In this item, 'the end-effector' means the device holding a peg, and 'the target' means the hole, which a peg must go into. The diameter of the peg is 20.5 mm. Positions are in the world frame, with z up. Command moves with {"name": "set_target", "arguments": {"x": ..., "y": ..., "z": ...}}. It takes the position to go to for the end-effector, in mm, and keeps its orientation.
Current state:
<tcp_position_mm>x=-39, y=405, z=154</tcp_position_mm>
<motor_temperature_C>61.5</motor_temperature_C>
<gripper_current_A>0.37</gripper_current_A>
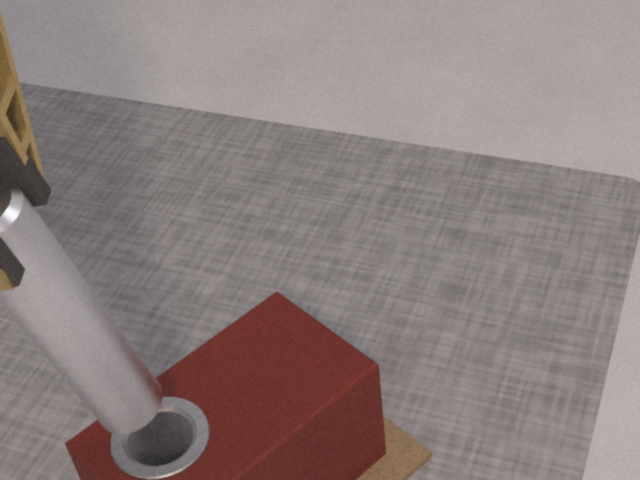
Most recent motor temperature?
61.5 C
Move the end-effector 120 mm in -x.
{"name": "set_target", "arguments": {"x": -159, "y": 405, "z": 154}}
